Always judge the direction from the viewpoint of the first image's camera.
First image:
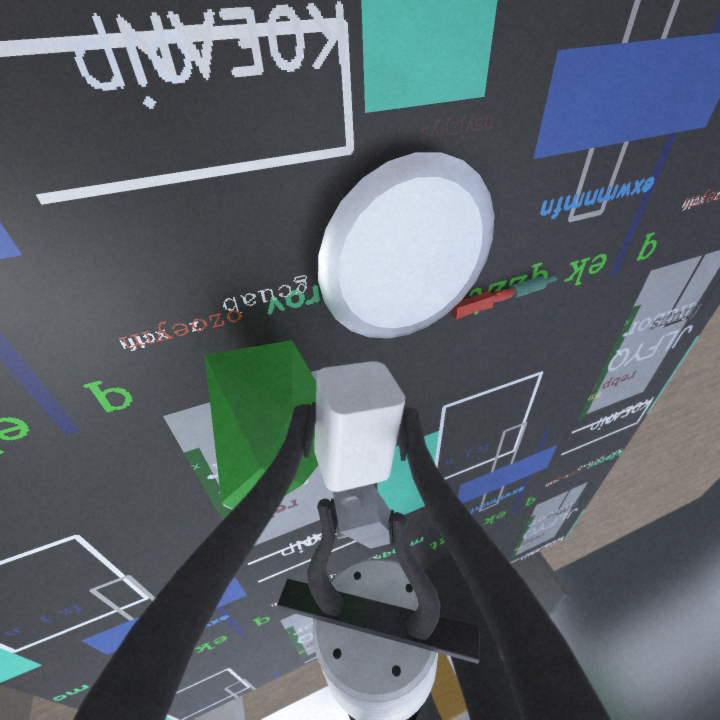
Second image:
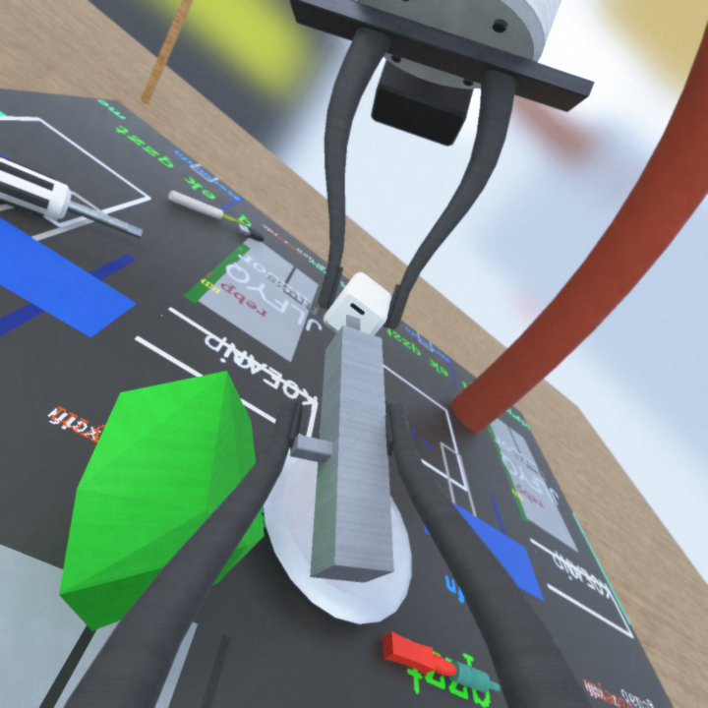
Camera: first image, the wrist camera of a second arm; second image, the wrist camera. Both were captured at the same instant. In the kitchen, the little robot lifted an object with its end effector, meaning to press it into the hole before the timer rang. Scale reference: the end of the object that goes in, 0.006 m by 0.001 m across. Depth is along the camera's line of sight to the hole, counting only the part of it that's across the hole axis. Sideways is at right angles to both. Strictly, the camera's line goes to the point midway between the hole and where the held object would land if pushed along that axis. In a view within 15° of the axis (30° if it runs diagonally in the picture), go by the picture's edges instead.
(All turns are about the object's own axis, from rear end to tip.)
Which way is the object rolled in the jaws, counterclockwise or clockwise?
Counterclockwise
